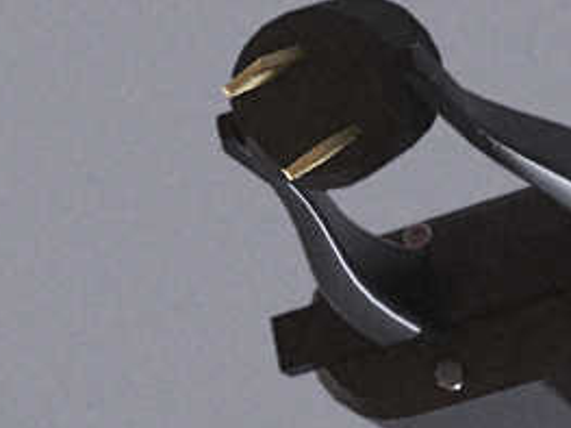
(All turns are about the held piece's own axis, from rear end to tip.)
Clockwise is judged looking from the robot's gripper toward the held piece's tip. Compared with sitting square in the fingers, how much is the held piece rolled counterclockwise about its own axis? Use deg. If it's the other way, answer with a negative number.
-17
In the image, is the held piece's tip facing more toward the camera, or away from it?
toward
